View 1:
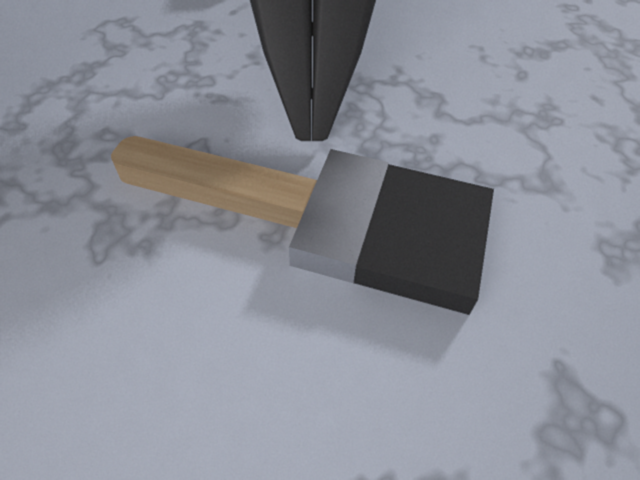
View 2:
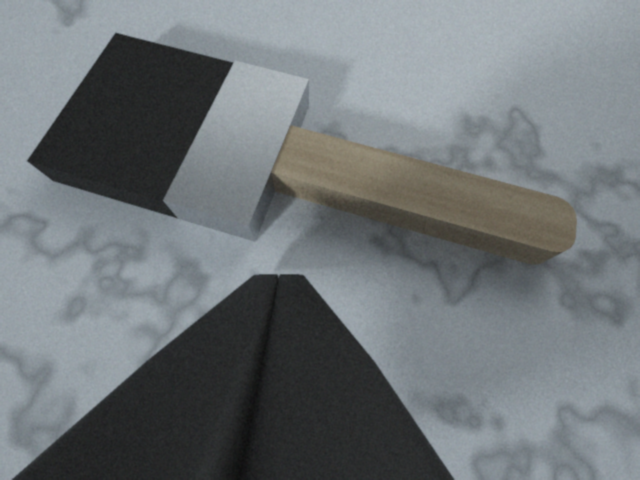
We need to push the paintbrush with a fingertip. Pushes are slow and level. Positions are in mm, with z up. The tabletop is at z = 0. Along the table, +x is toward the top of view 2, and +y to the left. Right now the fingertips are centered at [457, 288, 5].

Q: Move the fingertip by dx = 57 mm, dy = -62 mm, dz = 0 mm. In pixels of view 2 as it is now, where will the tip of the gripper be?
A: [464, 117]

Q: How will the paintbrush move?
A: It slides, and turns counterclockwise by about 25° (seen from above).
